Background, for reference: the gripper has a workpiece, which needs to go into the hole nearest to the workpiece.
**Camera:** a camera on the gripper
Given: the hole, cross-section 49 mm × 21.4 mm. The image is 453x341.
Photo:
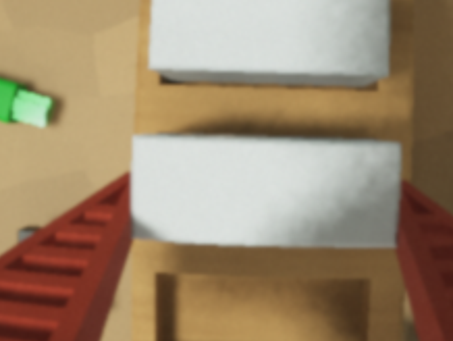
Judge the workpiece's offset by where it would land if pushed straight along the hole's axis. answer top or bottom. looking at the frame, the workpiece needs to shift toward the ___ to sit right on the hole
bottom
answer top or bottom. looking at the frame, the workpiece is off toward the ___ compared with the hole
top
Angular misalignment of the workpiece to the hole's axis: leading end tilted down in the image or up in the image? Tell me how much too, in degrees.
0°
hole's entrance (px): x=265, y=184
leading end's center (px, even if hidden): x=266, y=177
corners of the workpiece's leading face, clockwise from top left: x=166, y=135, x=367, y=141, x=365, y=216, x=165, y=210
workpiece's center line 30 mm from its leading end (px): x=265, y=191
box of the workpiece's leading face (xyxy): [165, 135, 367, 216]
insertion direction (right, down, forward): [-0.01, 0.06, 1.00]
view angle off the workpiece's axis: 5°
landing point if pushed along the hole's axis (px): x=266, y=176
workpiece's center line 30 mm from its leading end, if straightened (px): x=265, y=191
